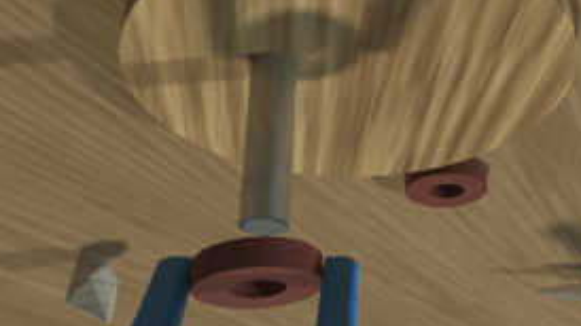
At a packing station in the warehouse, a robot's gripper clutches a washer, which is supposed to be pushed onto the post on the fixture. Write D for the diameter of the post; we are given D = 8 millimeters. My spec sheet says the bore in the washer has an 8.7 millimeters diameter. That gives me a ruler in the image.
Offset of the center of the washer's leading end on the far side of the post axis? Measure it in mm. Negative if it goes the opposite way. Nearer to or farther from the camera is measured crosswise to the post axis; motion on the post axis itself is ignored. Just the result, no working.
2
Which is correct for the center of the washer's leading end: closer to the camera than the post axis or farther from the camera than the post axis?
Farther
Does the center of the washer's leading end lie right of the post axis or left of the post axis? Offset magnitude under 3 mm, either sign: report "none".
none
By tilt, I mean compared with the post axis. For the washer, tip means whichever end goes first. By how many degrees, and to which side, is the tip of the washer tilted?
5° to the left
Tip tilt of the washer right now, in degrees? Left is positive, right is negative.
+5°
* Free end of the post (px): (264, 226)
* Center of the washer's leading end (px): (257, 259)
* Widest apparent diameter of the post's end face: 51 px
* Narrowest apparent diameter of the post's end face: 19 px
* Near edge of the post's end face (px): (265, 216)
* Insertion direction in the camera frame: [-0.03, -0.87, 0.49]
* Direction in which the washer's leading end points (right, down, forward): [-0.11, -0.87, 0.49]
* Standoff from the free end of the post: 5 mm
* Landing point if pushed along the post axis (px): (259, 231)
